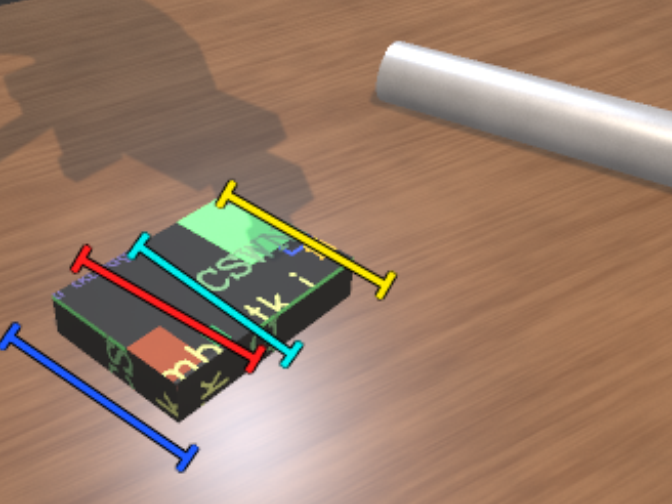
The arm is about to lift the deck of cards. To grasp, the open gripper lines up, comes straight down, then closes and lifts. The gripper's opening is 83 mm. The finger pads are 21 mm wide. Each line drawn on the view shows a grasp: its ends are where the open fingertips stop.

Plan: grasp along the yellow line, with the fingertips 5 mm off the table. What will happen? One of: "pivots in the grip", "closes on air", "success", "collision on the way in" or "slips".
slips
